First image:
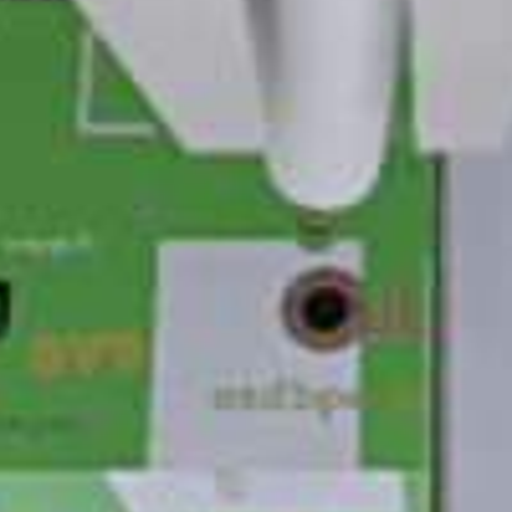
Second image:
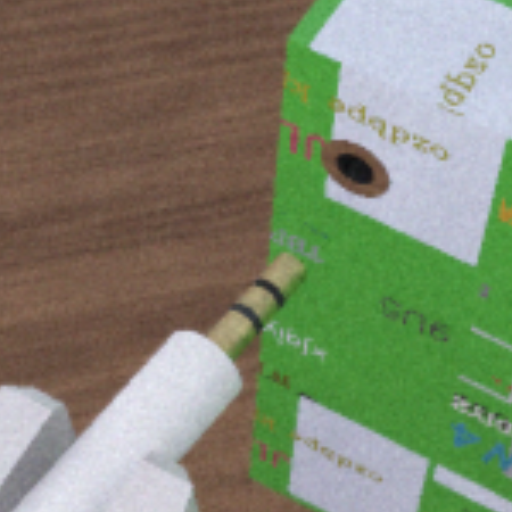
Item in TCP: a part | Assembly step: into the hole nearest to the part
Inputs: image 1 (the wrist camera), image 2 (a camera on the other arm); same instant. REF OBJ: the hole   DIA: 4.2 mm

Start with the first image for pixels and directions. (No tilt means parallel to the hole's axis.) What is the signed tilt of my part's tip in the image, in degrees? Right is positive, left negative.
-6°
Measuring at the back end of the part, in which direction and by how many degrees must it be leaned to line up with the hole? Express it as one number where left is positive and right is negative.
+6°
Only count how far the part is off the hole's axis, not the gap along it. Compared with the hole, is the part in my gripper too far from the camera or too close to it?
It's too far from the camera.
